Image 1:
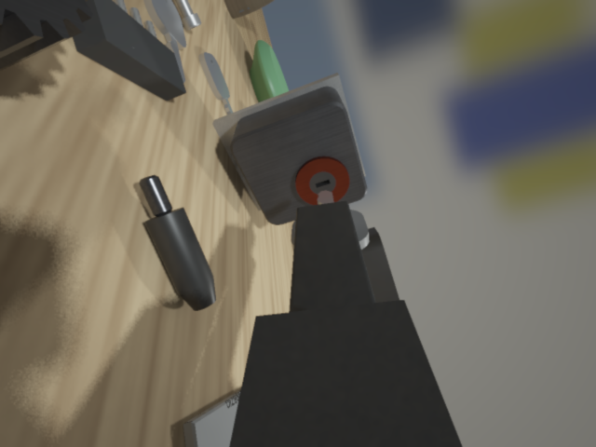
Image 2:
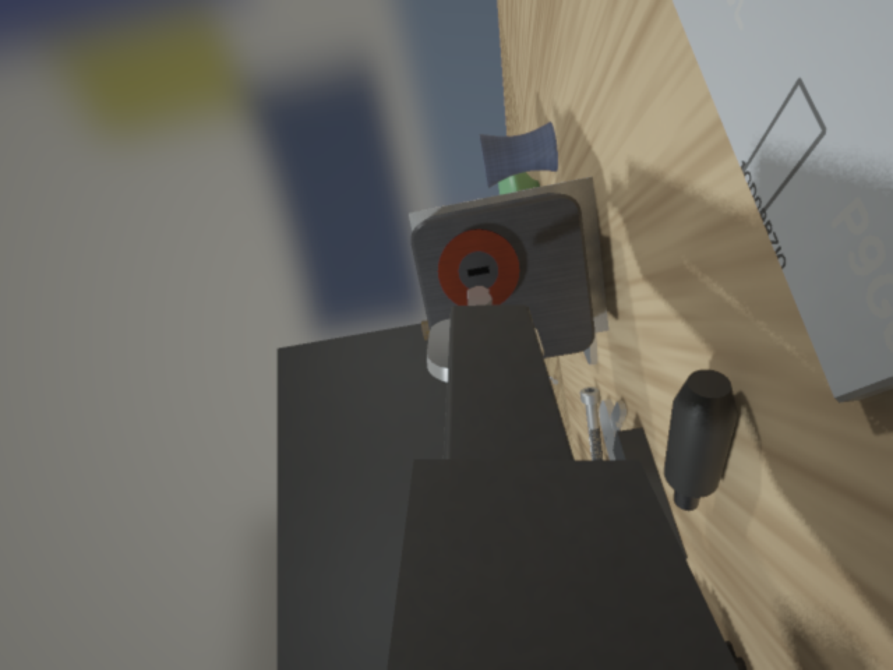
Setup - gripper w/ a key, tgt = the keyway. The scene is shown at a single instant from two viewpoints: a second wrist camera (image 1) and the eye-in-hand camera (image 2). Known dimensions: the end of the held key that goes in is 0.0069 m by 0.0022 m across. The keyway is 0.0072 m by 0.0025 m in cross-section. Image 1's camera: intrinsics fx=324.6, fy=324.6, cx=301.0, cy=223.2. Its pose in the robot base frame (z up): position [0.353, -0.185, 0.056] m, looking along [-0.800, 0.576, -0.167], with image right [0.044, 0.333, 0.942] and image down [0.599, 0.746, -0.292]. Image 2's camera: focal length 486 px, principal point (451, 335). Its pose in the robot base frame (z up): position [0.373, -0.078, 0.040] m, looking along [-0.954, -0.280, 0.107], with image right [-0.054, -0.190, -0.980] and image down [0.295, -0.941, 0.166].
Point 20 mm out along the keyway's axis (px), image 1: (327, 206)
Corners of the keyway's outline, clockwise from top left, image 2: (466, 269), (488, 265), (490, 273), (468, 277)
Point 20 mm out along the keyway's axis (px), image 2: (478, 283)
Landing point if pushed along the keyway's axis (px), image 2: (479, 281)
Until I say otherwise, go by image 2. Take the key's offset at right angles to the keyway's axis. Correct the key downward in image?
No
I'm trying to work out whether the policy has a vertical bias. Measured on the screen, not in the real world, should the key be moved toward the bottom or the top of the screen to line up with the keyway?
Top
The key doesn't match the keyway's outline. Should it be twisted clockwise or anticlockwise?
anticlockwise
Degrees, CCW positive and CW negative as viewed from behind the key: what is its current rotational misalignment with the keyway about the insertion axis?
-11°
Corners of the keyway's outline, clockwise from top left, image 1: (314, 183), (329, 179), (330, 183), (316, 188)
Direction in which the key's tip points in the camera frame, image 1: [0.02, -0.46, 0.89]
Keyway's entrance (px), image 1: (322, 183)
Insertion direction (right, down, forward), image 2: [0.05, -0.30, 0.95]
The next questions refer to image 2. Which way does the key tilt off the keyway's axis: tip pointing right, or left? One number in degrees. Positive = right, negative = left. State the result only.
-2
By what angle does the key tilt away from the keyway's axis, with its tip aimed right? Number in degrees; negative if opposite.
-2
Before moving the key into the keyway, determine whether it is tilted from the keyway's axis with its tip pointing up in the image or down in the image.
Up
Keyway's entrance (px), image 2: (478, 271)
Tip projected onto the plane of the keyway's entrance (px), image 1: (321, 178)
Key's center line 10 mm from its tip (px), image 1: (325, 201)
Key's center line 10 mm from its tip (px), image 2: (480, 303)
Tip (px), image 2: (479, 289)
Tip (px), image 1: (324, 193)
